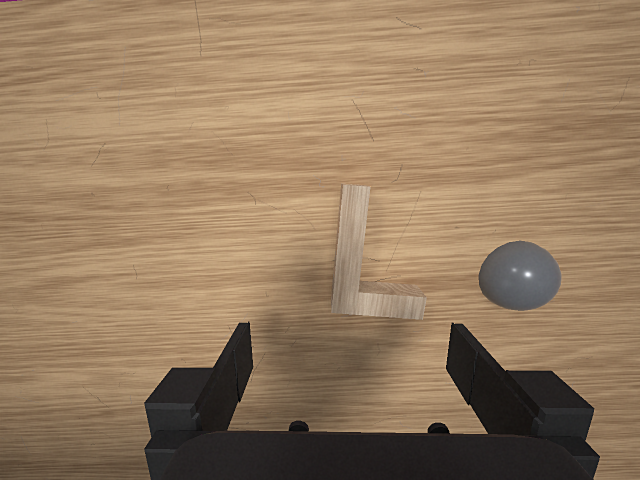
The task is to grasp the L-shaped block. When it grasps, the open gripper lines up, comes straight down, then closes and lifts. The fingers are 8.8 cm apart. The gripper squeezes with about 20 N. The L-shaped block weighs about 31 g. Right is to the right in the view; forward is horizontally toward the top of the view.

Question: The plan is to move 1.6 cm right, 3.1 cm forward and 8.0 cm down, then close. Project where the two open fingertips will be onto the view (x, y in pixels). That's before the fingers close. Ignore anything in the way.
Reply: (301, 236) and (425, 236)

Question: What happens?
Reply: It's held firmly, and lifts cleanly.
